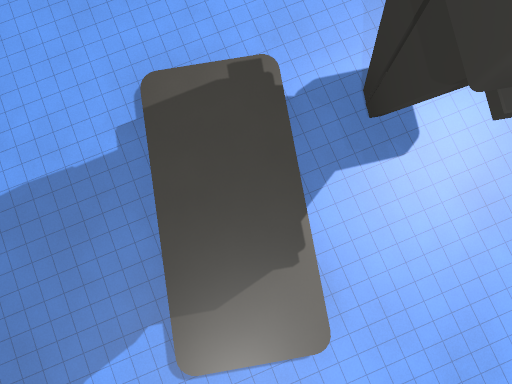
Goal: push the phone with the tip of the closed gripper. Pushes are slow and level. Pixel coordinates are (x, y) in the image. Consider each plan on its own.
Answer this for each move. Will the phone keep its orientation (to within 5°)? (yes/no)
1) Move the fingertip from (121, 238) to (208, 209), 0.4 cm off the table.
yes
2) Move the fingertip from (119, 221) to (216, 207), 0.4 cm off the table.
yes
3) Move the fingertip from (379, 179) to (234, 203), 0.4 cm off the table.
yes
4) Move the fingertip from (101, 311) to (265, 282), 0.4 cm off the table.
no
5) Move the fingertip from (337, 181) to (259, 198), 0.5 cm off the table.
yes
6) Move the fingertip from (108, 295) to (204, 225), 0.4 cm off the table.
yes
